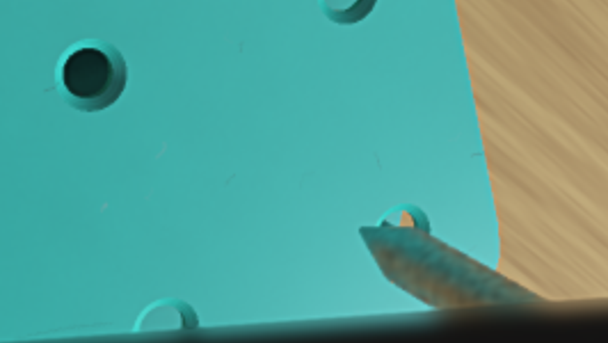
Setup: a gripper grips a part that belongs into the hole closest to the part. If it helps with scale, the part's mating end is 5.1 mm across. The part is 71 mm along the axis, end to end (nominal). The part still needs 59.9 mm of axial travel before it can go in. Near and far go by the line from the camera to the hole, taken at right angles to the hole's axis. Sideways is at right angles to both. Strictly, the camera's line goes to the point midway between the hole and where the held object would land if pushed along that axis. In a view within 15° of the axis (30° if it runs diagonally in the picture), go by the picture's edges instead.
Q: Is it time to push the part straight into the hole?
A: Yes. It's lined up and straight, so slide it straight in.

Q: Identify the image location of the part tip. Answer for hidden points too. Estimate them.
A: (362, 230)

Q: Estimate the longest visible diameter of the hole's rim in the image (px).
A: 52 px

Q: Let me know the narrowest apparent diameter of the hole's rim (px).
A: 49 px

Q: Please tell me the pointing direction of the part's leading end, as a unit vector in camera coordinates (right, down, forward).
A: [-0.62, -0.33, 0.72]

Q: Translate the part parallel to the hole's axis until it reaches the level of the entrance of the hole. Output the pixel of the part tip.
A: (93, 74)

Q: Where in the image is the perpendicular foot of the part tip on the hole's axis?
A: (360, 231)

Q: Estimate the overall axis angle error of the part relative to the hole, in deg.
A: 0 degrees

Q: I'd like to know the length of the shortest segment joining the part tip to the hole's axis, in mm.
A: 0.2 mm
